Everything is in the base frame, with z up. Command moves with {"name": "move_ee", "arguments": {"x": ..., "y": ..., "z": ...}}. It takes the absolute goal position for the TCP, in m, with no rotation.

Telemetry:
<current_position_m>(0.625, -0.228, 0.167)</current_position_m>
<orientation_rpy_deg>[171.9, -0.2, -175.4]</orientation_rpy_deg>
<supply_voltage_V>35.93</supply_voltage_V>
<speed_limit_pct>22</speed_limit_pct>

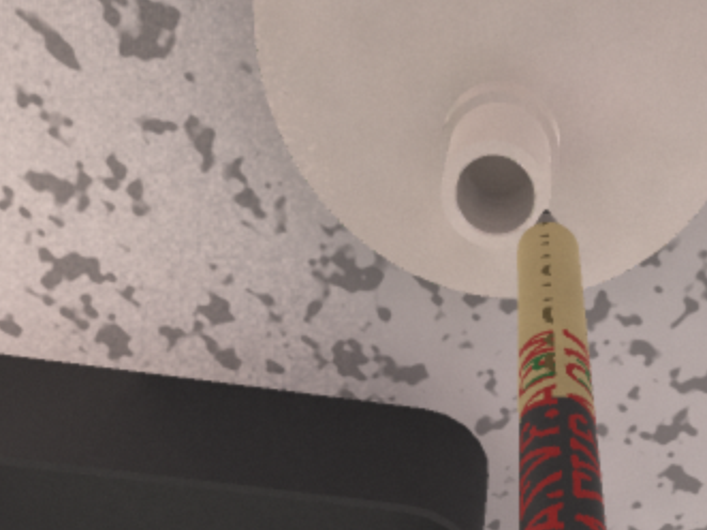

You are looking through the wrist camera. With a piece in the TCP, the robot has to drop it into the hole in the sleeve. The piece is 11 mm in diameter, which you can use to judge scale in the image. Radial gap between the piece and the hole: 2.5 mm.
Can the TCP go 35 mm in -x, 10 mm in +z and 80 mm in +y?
{"name": "move_ee", "arguments": {"x": 0.590, "y": -0.148, "z": 0.177}}

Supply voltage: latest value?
35.93 V
